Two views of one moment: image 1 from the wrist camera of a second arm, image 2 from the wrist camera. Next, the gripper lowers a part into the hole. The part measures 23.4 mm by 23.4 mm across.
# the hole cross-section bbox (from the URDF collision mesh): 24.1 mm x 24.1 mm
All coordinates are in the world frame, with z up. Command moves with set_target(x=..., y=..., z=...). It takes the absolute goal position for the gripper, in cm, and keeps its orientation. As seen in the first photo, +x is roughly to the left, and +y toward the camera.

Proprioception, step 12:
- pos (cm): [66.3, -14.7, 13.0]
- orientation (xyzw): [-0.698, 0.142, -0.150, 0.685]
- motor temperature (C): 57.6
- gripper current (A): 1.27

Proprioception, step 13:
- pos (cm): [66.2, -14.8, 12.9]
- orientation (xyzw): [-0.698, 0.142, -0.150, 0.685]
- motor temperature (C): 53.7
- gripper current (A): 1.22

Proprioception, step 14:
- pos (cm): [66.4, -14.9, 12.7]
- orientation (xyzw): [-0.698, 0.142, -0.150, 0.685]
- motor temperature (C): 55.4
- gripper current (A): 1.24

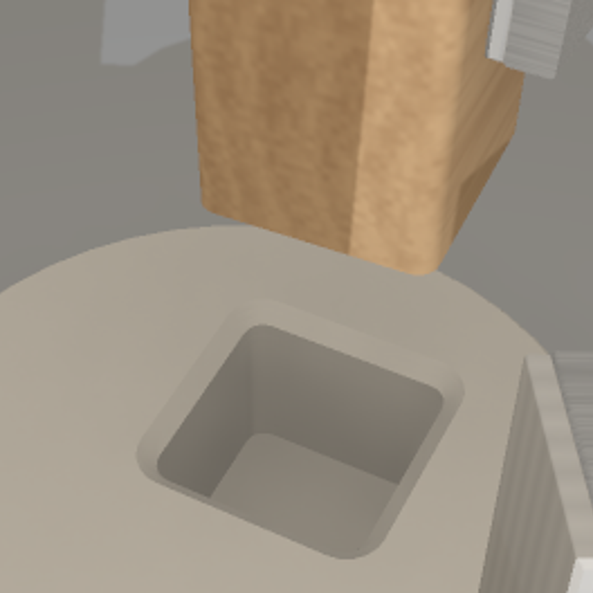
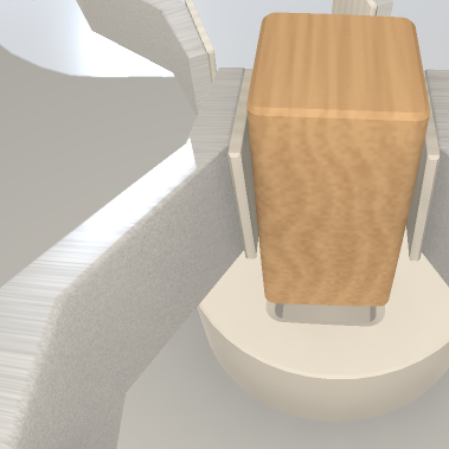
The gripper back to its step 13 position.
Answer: set_target(x=66.2, y=-14.8, z=12.9)
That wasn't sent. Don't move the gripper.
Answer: set_target(x=66.4, y=-14.9, z=12.7)
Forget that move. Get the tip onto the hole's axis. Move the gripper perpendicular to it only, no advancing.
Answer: set_target(x=66.9, y=-13.8, z=12.7)
